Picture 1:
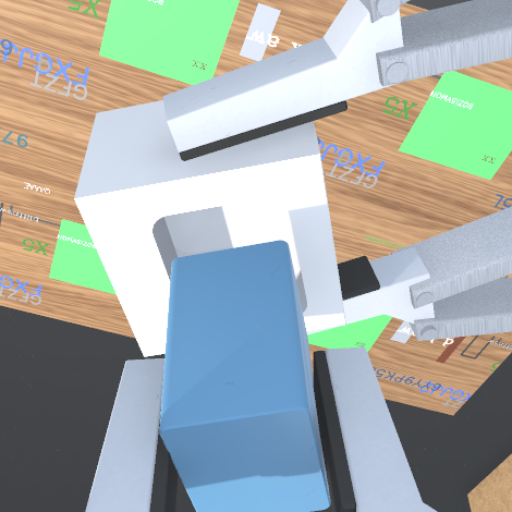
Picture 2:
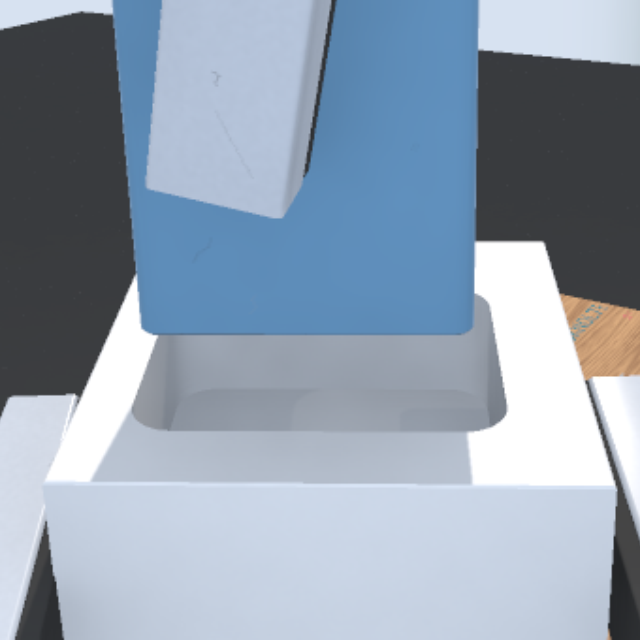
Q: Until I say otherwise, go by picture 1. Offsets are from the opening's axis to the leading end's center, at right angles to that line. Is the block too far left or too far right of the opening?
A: right
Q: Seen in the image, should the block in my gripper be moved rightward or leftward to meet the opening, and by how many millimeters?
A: Leftward, 2 mm
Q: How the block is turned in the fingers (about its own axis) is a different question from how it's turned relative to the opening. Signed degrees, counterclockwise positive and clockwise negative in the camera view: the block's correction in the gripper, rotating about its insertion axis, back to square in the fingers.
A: -9°
